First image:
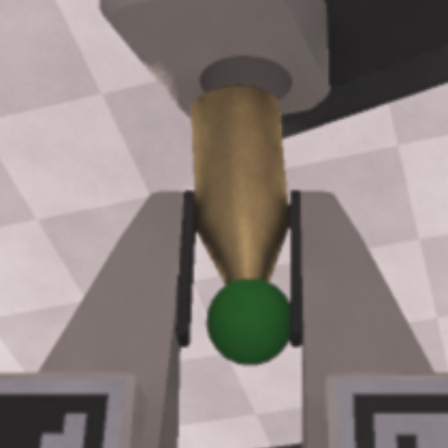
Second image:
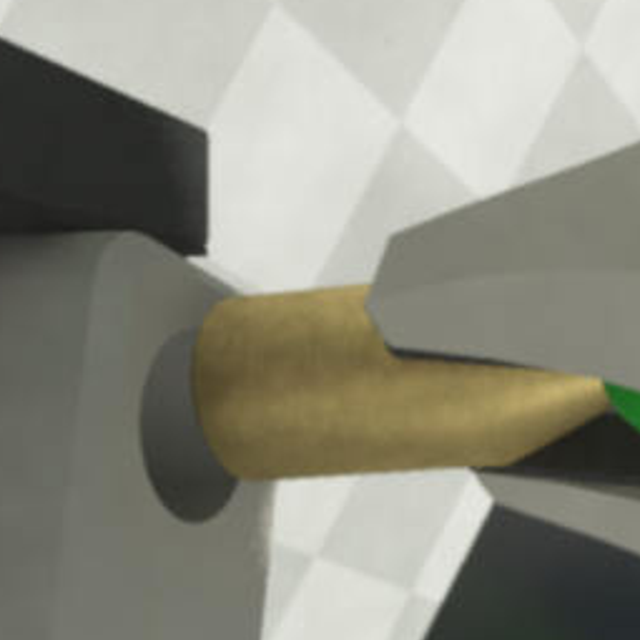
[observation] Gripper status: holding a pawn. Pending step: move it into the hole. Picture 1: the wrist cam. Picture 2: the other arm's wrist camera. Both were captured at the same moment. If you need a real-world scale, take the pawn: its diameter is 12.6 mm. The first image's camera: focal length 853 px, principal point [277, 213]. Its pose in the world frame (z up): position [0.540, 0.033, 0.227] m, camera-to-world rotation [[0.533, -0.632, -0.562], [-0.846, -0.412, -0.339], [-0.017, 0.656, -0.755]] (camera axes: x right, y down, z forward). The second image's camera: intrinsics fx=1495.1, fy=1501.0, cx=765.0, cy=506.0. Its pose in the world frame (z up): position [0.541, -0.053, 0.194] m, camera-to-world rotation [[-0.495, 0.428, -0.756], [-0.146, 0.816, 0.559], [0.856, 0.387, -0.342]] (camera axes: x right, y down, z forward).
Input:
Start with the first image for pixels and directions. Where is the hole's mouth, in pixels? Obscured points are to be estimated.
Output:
[246, 82]
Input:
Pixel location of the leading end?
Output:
[234, 106]
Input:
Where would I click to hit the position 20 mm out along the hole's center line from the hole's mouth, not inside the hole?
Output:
[243, 213]
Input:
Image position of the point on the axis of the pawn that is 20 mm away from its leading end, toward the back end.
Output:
[244, 237]
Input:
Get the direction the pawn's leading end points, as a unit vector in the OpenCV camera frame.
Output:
[-0.08, -0.92, 0.38]
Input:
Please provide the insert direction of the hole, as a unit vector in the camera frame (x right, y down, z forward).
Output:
[0.00, -0.91, 0.42]
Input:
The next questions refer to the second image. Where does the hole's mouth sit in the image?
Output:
[197, 426]
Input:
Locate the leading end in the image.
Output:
[242, 390]
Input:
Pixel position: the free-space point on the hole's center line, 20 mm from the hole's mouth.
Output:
[483, 429]
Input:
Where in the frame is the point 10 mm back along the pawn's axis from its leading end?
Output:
[376, 378]
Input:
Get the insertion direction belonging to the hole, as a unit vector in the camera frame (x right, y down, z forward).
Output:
[-0.98, -0.02, 0.18]
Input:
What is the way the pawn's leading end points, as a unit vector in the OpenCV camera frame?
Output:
[-0.97, 0.06, 0.24]
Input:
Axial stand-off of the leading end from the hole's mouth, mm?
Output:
1.3 mm
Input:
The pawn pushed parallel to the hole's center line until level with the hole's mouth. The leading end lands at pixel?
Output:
[225, 390]
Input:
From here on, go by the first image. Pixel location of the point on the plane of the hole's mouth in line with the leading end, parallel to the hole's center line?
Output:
[235, 98]
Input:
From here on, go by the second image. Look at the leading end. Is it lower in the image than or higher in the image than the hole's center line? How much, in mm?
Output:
2.5 mm higher
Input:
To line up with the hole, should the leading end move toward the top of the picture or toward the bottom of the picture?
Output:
down
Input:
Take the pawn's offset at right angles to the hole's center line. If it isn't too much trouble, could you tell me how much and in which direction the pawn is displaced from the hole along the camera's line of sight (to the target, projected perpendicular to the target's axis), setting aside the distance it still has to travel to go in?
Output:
3.5 mm away from the camera
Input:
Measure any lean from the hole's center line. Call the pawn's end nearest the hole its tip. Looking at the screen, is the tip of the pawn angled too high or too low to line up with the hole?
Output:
Too low
